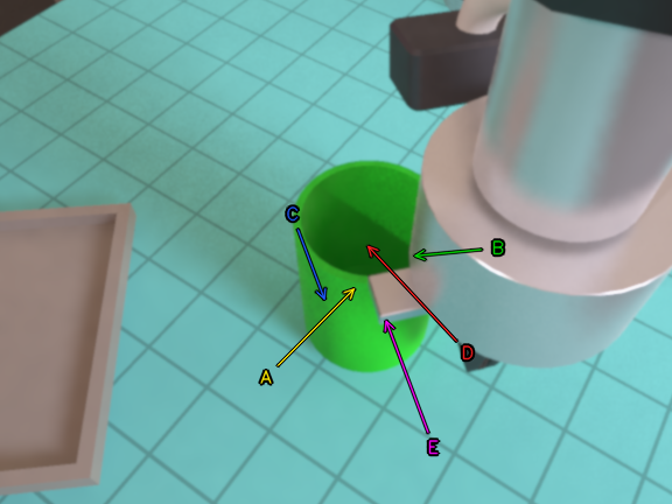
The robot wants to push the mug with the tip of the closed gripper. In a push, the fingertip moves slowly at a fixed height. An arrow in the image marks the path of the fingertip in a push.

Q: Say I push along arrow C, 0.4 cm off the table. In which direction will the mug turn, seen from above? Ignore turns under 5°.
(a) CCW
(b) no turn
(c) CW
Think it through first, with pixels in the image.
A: The push goes from (297, 229) to (324, 298).
In the image, it goes mostly down.
The center of mass is at (378, 271). Projected to the push's height, it's at (375, 305).
The push's line passes left of the center of mass.
Pushing down, left of the center of mass, turns it counterclockwise.
Answer: a
